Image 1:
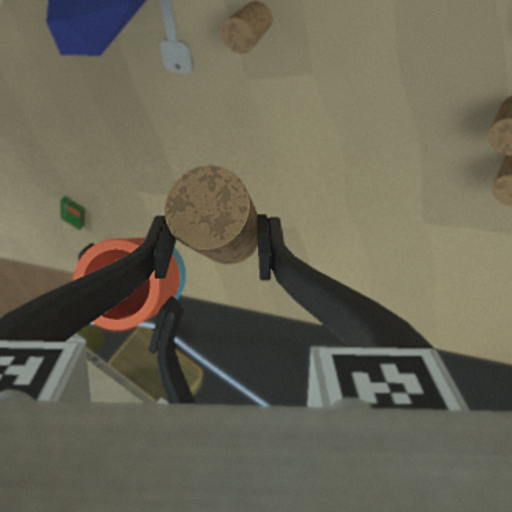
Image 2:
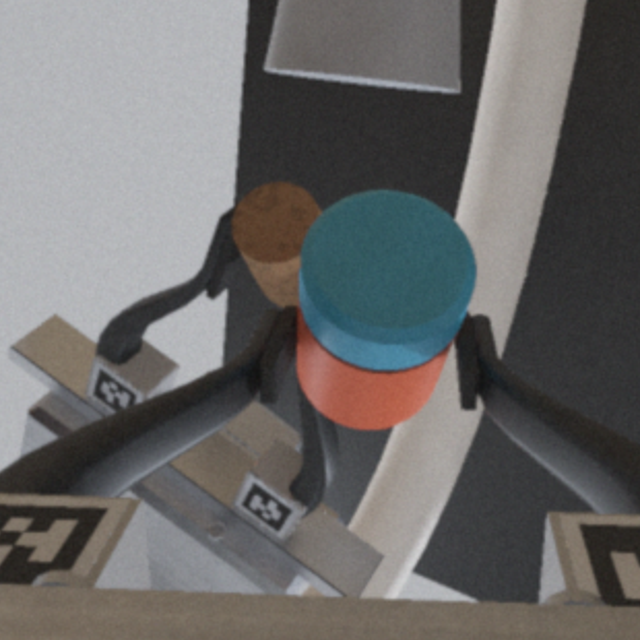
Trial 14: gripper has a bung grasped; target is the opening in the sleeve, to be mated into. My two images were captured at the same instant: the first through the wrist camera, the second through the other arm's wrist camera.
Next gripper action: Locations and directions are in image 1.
Swing the bung's tail end 6° right and 14° down in the image, pivoting on its leading end. Move the bung 31.7 mm left and 14.4 mm down in the image. Then push it straight in.
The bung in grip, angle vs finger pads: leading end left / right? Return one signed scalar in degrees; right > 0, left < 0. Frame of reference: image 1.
11
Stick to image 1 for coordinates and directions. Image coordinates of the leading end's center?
x=229, y=232
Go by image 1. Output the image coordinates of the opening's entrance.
x=116, y=284
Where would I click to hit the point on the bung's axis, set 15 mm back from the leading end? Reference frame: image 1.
x=216, y=217
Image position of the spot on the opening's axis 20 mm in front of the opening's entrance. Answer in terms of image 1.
x=89, y=292
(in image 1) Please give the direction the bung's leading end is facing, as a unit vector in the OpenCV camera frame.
[0.23, 0.26, 0.94]
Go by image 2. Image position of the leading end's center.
x=275, y=222
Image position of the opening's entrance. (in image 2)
x=368, y=362
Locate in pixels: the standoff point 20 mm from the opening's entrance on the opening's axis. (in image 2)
x=359, y=402
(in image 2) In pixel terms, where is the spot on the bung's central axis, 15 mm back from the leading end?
x=292, y=251
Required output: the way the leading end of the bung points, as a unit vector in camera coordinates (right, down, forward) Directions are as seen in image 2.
[-0.11, -0.33, -0.94]
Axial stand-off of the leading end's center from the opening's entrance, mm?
2.4 mm
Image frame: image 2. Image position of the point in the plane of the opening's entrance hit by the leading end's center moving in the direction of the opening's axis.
x=275, y=215
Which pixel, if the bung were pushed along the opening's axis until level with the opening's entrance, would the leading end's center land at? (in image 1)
x=230, y=232
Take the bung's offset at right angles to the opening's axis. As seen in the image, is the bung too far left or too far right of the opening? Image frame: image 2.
Too far left
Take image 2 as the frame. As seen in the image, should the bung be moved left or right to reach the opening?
Right
